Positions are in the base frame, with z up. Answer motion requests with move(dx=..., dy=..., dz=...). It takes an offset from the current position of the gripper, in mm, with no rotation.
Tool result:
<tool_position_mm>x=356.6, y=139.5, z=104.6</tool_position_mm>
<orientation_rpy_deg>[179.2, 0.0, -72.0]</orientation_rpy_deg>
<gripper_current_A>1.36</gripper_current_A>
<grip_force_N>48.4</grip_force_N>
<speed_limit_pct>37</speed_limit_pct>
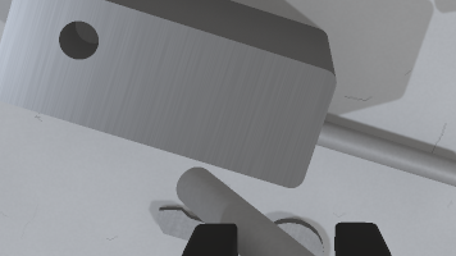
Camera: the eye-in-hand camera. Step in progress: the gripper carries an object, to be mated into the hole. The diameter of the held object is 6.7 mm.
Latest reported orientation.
[179.2, 0.0, -72.0]
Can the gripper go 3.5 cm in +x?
move(dx=35.0, dy=0.0, dz=0.0)
